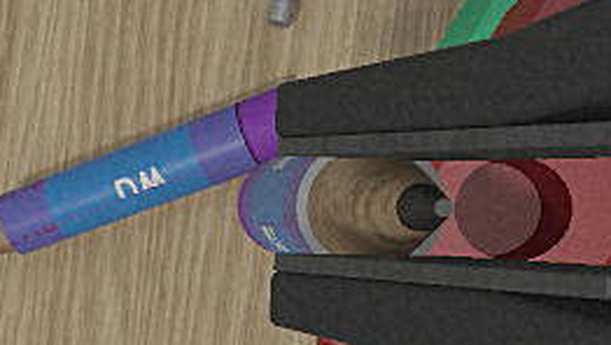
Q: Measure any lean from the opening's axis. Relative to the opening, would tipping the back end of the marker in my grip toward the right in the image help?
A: No

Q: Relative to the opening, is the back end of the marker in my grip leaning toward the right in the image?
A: Yes

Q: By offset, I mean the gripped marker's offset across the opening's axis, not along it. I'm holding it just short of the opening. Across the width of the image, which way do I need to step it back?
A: To the right.

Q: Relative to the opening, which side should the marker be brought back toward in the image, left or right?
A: Right

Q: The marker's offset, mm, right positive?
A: -32.2 mm
